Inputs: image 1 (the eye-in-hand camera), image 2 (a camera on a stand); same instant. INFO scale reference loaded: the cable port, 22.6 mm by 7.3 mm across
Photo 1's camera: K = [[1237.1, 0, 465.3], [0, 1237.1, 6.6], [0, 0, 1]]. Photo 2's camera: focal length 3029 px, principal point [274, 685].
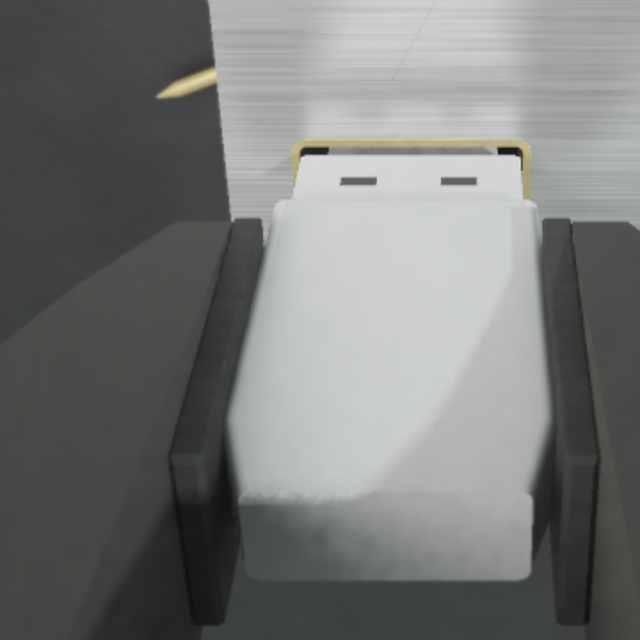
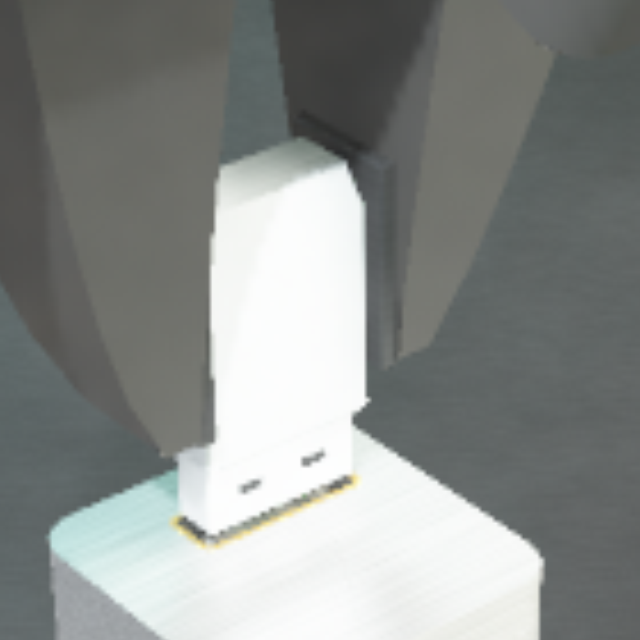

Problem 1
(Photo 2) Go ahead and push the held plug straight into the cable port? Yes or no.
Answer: Yes. It's lined up and straight, so guide it straight in.
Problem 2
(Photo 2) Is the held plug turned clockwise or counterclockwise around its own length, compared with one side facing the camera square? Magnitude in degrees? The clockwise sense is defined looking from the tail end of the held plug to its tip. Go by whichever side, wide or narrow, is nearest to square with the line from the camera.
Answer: 36° counterclockwise
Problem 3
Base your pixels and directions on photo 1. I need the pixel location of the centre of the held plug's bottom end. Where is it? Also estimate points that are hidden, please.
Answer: [411, 182]
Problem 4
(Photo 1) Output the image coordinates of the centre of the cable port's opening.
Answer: [411, 176]
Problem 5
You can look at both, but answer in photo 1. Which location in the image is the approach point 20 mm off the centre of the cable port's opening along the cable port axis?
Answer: [402, 306]
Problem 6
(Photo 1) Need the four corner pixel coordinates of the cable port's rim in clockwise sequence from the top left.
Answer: [299, 145], [523, 146], [521, 206], [303, 205]
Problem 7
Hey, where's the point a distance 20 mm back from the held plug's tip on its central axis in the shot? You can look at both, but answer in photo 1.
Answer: [402, 315]
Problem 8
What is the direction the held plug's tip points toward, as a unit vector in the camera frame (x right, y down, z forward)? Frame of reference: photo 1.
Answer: [0.00, -0.45, 0.89]
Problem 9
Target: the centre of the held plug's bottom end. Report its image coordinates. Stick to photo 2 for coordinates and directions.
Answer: [267, 492]
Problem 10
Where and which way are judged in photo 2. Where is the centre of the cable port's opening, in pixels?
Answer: [266, 501]
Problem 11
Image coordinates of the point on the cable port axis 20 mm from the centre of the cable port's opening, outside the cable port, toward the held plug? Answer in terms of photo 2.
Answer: [261, 361]
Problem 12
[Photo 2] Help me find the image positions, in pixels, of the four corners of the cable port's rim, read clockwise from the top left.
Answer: [173, 521], [320, 456], [356, 481], [209, 547]
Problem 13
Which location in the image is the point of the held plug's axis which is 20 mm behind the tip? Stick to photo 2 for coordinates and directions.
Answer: [261, 351]
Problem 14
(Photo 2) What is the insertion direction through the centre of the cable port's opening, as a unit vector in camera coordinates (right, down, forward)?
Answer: [0.03, 0.79, 0.61]
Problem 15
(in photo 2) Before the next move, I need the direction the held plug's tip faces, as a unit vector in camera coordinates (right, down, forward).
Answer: [0.03, 0.79, 0.61]
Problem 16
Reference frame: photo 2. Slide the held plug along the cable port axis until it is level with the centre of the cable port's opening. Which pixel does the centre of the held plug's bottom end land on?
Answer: [267, 502]
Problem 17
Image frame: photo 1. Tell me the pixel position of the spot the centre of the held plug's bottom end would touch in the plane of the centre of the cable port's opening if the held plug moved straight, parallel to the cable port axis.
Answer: [411, 174]
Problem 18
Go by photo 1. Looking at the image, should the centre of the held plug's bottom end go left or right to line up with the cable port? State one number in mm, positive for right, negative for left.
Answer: 0.0
